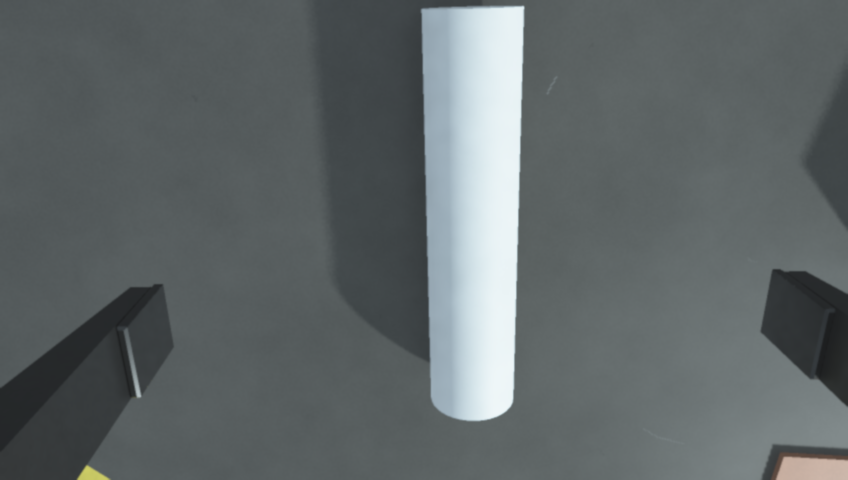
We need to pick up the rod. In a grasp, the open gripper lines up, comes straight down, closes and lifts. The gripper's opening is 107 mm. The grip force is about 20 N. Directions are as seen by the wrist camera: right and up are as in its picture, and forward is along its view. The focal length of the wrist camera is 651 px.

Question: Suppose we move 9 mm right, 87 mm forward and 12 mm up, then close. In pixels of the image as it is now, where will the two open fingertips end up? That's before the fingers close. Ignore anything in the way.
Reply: (306, 244) and (646, 236)

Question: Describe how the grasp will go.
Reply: It slips out of the fingers as they lift.
